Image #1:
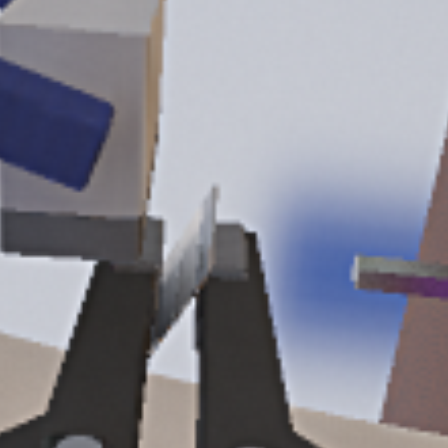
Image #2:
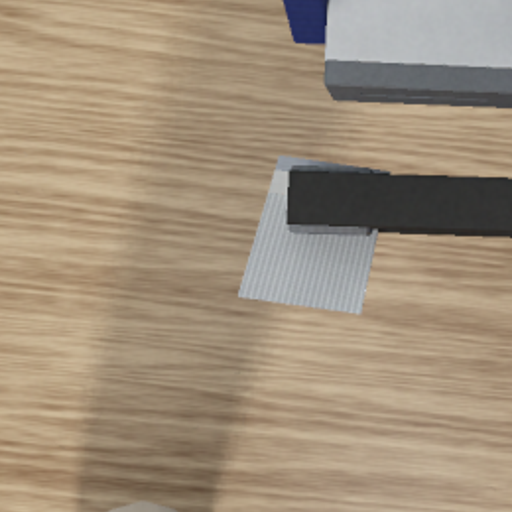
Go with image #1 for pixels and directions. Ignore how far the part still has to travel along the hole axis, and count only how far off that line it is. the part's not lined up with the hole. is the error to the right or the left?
to the right

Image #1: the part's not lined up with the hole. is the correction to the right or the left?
to the left

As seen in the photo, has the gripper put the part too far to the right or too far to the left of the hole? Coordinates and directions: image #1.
It has put it too far to the right.

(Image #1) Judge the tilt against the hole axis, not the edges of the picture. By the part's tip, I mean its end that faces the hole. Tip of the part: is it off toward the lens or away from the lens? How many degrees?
Toward the lens, 7.9°

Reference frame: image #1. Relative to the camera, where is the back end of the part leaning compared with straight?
Away from the camera

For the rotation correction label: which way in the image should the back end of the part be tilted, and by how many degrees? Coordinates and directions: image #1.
Right, 26.0°

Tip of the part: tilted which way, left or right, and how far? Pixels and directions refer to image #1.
26.0° to the right

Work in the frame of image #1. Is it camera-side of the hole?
No.
